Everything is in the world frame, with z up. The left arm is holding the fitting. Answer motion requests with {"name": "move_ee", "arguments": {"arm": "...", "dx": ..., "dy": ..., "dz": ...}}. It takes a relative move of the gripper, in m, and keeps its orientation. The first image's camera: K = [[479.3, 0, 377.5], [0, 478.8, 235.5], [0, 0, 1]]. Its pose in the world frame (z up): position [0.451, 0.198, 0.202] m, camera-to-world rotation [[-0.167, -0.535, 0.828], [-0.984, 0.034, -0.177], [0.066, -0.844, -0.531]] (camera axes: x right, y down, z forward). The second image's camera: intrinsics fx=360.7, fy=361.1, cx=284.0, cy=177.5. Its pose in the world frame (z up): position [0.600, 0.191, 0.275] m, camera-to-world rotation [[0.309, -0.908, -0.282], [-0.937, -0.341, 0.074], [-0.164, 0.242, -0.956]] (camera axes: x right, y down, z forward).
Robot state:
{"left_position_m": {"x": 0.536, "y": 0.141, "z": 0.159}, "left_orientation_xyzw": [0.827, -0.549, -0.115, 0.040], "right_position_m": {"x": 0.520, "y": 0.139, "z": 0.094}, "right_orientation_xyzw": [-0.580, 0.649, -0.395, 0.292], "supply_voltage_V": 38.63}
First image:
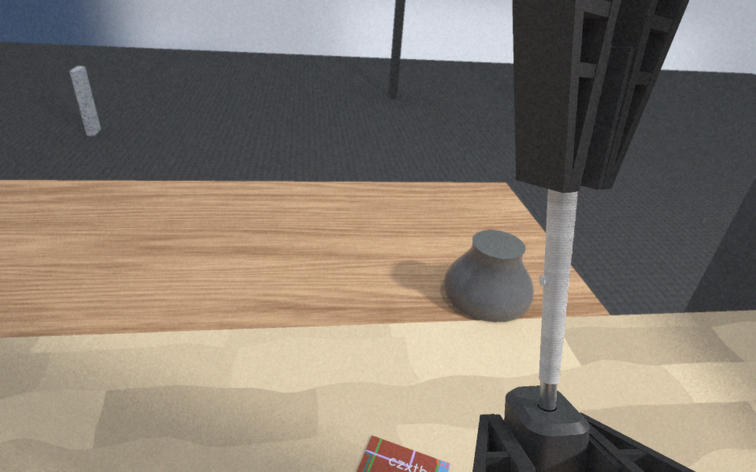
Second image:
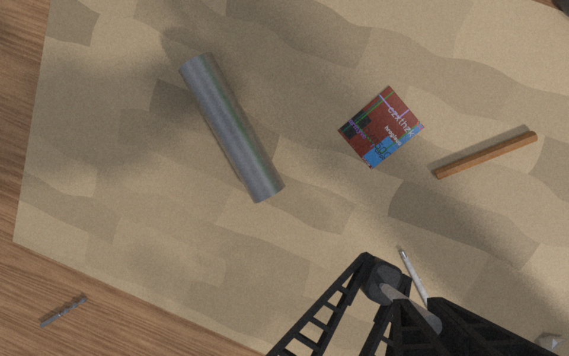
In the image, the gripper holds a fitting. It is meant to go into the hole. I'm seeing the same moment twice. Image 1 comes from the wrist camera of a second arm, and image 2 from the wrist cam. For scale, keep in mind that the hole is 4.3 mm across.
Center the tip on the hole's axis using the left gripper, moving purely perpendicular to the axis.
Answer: {"name": "move_ee", "arguments": {"arm": "left", "dx": 0.000, "dy": 0.000, "dz": 0.000}}
